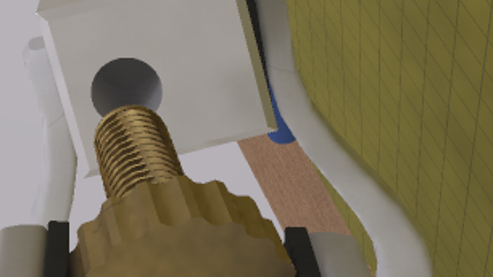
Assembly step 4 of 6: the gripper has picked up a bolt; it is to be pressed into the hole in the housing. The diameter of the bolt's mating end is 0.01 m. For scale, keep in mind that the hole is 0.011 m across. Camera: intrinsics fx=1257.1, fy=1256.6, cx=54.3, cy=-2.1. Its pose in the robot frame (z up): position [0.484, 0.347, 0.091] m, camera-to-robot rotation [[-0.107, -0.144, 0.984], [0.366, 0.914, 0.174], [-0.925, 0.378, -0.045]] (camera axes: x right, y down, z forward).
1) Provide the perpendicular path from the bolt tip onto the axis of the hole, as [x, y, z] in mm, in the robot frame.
[0.2, 2.2, 1.0]
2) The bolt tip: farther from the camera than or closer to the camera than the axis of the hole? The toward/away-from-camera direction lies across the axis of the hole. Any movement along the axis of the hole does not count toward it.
Closer
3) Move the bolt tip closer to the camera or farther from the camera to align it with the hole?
Farther
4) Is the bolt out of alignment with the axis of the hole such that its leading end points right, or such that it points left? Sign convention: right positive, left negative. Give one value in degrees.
-7
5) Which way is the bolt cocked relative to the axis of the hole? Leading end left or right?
Left
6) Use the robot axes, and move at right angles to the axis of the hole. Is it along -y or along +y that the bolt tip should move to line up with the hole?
+y
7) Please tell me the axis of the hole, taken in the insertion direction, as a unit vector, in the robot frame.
[0.99, 0.00, -0.16]
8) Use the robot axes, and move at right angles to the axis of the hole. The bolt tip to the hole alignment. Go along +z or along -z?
+z
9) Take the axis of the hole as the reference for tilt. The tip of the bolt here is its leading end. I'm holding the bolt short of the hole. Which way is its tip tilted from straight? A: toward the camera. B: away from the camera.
A
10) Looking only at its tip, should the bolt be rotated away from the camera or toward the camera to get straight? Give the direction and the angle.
Away from the camera, 10°
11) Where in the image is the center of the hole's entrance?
(126, 92)
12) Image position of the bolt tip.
(130, 137)
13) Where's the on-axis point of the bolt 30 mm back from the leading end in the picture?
(170, 265)
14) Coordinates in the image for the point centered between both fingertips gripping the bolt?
(175, 242)
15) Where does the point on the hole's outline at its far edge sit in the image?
(127, 126)
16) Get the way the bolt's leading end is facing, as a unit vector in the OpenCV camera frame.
[-0.09, -0.36, 0.93]
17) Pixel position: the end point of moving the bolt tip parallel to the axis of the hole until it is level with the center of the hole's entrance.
(127, 77)
